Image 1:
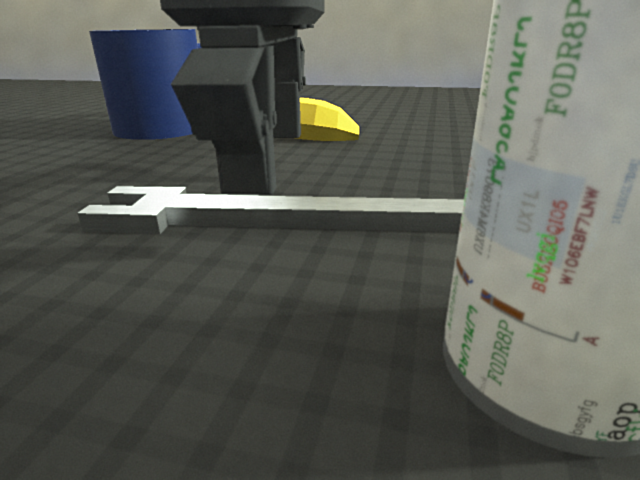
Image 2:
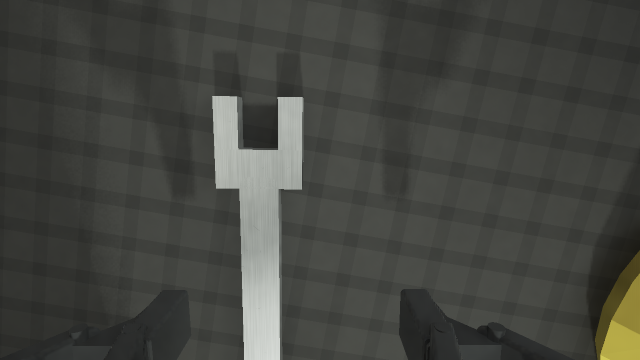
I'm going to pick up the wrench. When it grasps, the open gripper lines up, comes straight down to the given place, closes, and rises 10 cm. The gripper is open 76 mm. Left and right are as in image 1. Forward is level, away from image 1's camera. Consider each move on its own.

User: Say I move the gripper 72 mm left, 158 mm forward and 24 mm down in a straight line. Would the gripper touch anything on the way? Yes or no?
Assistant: Yes

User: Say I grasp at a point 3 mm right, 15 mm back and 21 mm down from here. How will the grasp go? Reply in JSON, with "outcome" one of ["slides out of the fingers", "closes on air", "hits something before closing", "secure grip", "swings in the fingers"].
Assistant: {"outcome": "secure grip"}

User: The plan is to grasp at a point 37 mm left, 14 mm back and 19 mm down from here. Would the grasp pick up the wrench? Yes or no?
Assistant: Yes

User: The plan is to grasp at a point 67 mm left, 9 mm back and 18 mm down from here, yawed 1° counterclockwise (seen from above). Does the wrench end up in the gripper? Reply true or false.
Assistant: true

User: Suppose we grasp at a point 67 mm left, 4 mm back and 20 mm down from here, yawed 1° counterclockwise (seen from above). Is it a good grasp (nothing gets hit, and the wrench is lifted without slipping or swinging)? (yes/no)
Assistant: yes

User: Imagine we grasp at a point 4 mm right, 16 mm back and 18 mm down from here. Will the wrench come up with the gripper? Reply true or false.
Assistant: true

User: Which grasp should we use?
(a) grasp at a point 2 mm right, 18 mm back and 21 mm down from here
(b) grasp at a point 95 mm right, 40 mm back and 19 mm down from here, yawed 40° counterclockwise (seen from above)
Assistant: (a)
